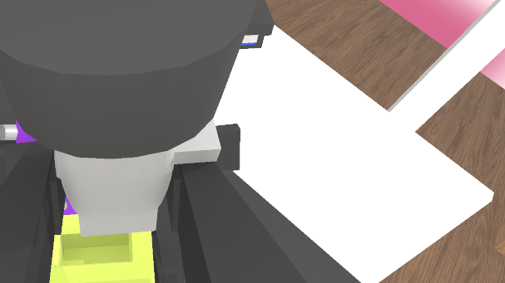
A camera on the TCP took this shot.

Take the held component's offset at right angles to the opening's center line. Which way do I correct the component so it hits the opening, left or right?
left
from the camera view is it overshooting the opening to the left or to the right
to the right
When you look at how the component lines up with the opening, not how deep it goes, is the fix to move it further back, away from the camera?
Yes
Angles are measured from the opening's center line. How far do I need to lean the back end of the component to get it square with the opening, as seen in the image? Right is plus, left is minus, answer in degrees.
-4°
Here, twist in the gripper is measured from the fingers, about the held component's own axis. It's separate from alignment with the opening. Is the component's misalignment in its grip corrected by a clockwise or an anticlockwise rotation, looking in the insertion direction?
Clockwise
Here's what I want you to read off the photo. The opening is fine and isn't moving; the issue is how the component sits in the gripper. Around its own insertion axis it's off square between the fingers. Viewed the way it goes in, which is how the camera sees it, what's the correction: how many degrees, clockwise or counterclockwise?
4 degrees clockwise
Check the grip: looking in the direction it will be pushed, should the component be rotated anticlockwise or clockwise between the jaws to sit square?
It should be rotated clockwise between the jaws.
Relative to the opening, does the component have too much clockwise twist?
No.
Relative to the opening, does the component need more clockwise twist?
Yes.
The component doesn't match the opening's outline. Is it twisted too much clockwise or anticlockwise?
anticlockwise
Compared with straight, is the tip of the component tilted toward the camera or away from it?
The tip is tilted 9° away from the camera.
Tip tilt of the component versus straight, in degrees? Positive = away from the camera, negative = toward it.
+9°
